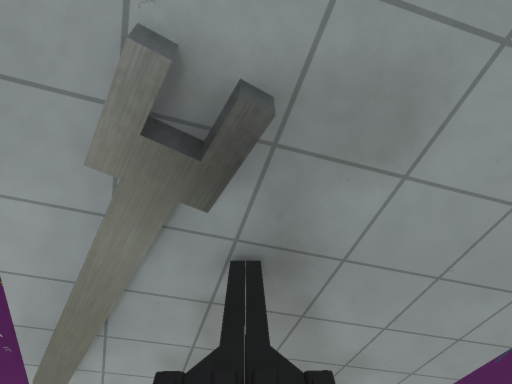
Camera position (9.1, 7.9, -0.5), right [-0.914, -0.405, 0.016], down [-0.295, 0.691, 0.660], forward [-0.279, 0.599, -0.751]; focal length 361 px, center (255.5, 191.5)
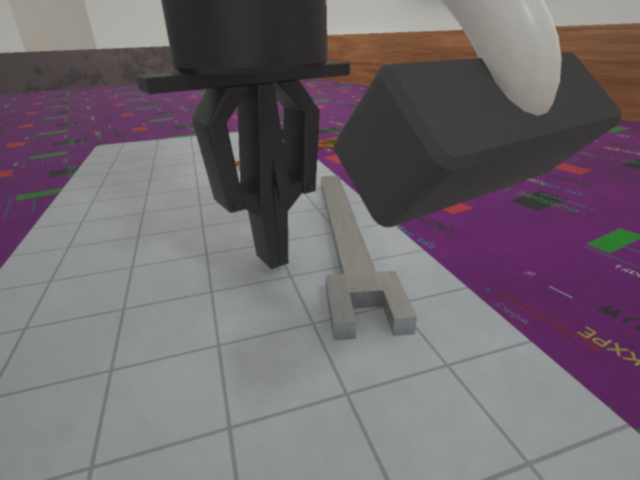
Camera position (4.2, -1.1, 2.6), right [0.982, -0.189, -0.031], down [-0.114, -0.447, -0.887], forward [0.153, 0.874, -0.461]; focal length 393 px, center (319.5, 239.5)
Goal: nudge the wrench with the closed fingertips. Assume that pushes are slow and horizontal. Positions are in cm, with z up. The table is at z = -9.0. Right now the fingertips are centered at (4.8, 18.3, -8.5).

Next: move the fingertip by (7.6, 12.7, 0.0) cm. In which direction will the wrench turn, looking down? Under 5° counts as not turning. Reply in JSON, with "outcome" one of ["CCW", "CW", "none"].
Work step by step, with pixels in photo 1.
The push goes from (245, 276) to (16, 376).
In photo 1, it goes mostly left.
The center of mass is at (105, 273).
The push's line passes below the center of mass.
Pushing left, below the center of mass, turns it clockwise.
Answer: {"outcome": "CW"}

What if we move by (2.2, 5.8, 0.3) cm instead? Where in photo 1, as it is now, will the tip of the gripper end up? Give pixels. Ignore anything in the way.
(149, 341)

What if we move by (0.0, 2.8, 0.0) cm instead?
(219, 313)

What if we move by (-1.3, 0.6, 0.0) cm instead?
(270, 292)
